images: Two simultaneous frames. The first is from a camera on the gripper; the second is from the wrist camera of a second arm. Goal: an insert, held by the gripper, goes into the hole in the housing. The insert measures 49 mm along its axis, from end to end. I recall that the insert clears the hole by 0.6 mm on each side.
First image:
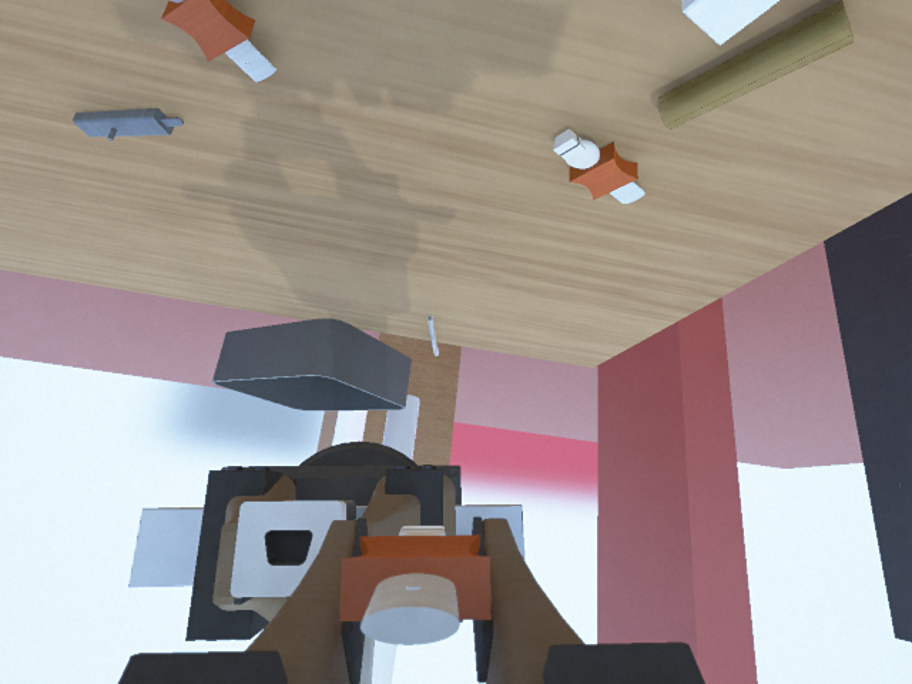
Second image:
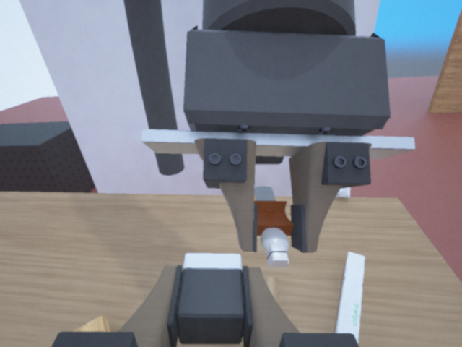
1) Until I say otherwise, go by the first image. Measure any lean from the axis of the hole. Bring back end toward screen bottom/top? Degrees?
Toward screen top, 6°
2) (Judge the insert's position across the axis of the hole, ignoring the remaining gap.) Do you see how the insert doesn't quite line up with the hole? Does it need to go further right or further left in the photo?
It needs to go further left.
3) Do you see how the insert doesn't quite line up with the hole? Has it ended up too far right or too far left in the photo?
It's ended up too far right.
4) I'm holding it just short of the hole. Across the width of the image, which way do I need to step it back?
To the left.
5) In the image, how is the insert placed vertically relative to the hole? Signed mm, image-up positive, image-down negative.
+1.6 mm
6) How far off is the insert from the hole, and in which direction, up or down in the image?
1.6 mm up
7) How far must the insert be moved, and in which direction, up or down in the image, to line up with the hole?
1.6 mm down
